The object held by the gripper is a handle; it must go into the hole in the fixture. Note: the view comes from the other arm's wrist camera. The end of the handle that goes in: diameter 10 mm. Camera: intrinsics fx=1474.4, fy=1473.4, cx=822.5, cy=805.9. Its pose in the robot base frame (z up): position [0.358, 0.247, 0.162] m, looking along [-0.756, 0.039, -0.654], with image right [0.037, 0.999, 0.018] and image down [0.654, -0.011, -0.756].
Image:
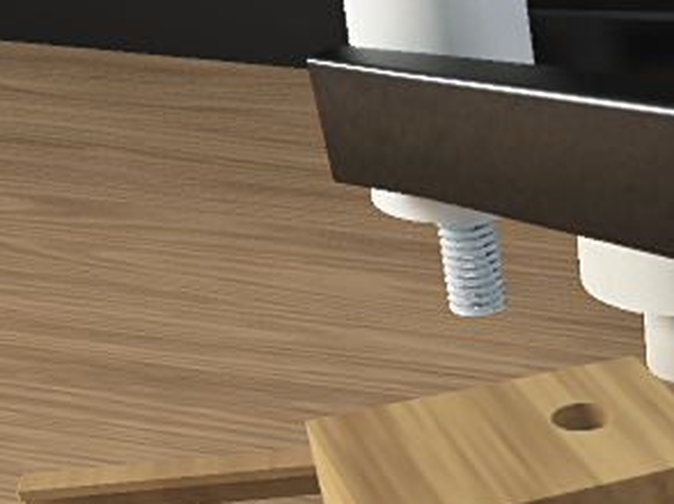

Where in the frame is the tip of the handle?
[478, 307]

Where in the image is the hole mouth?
[582, 416]

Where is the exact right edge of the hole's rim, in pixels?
[613, 414]

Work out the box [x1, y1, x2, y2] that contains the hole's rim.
[550, 403, 613, 431]

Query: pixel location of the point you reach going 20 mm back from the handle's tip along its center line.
[462, 189]

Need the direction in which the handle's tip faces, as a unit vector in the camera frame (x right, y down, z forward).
[-0.02, 0.76, 0.65]

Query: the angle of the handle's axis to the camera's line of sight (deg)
68.2

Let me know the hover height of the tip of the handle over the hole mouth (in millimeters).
11

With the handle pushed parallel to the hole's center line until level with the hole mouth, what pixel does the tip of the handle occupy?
[486, 366]

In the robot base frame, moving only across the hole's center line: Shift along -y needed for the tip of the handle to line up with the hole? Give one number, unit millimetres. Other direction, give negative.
-19

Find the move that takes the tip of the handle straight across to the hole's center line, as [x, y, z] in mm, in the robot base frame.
[19.9, 18.9, 0.0]

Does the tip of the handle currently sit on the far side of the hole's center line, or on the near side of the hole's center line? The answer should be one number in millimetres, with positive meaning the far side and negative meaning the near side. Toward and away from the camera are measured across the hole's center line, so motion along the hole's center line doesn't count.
23

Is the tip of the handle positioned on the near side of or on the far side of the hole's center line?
far side

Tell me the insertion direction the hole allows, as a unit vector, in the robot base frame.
[0.00, 0.00, -1.00]

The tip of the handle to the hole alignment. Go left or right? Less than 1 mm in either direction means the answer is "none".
right

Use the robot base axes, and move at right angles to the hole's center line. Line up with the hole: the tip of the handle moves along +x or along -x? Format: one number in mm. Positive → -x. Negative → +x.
-20

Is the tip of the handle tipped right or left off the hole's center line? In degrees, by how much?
0.0°

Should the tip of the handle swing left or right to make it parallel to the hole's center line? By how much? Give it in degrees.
0.0°

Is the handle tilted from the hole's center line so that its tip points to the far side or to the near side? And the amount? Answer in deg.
0.0°
